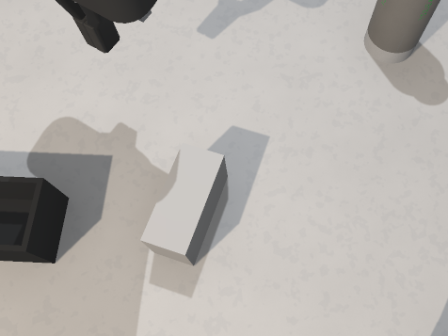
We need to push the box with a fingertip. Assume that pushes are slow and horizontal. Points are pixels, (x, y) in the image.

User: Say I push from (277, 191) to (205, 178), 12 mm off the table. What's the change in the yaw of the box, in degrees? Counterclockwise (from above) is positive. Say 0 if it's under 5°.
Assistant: 33
